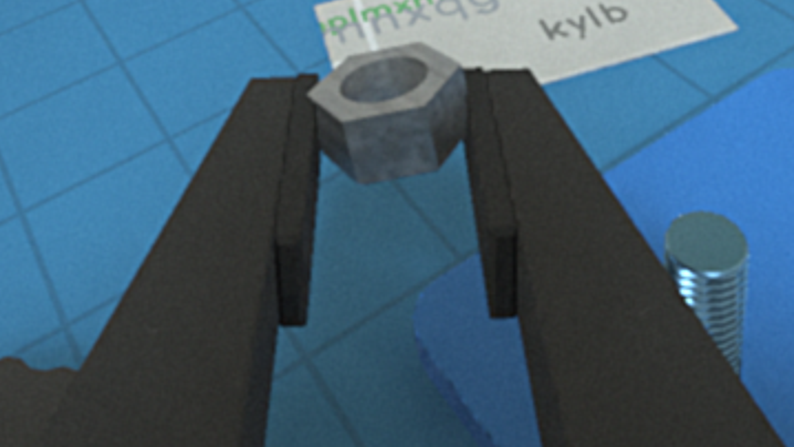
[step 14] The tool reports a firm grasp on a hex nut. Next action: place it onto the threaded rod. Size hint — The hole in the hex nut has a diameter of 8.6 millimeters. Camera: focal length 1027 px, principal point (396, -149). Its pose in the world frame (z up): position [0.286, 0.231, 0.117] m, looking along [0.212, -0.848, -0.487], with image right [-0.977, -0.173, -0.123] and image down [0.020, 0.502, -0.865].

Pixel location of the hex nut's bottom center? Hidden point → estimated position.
(399, 142)

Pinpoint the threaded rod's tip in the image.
(706, 240)

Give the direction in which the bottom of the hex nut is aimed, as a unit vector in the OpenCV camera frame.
[0.21, 0.94, 0.25]

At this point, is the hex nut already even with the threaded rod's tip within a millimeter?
no

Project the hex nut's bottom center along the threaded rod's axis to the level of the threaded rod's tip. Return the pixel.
(413, 230)

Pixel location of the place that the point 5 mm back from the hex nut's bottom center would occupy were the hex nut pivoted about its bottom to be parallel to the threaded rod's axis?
(392, 103)

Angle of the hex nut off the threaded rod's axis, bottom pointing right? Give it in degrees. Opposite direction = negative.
+6.5

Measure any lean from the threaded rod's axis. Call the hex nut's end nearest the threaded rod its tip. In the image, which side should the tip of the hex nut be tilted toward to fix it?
Left

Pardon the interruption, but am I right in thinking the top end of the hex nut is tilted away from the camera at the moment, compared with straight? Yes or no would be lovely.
Yes

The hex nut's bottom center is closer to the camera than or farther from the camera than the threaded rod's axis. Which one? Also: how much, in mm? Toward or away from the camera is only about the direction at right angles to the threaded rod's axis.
farther, 2 mm

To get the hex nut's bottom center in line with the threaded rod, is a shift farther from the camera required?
no

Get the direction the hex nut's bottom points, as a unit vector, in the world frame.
[-0.13, 0.22, -0.97]

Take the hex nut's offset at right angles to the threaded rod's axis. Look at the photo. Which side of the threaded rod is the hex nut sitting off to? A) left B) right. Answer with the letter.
A

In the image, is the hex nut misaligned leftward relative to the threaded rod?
Yes

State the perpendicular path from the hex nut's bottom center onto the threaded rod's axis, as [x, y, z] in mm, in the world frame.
[-28.6, -0.8, 0.0]

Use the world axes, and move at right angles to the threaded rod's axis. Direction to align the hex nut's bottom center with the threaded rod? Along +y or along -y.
-y

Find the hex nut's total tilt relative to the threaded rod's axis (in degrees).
15.0°
